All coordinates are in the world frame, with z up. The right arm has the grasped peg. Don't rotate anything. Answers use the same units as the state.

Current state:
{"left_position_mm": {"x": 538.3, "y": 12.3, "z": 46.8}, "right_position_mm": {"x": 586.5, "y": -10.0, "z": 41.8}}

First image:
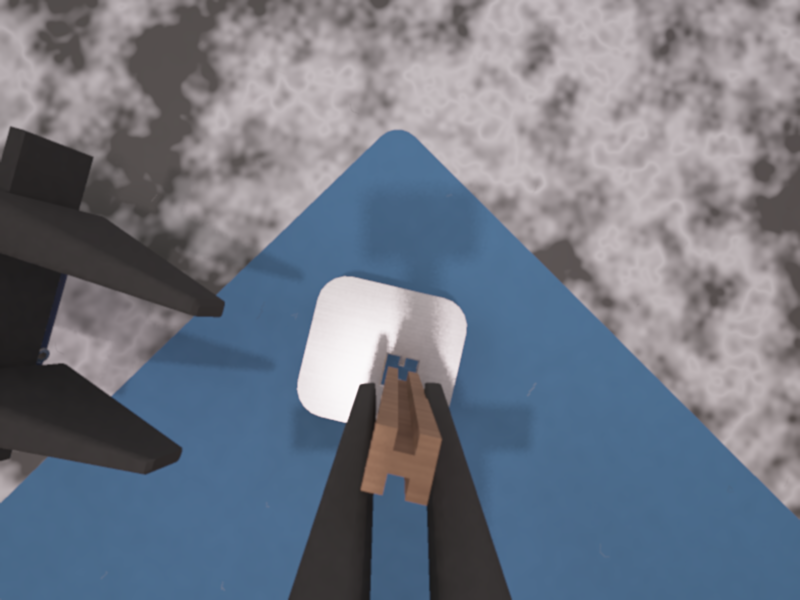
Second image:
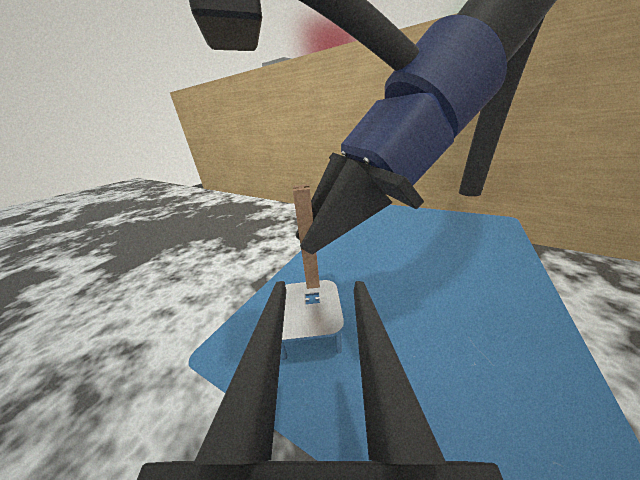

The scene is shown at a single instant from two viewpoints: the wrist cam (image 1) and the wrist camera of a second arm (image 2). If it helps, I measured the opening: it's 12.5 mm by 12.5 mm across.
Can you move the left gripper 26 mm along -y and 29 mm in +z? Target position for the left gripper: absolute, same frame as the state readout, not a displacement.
{"x": 538.3, "y": -13.7, "z": 75.8}
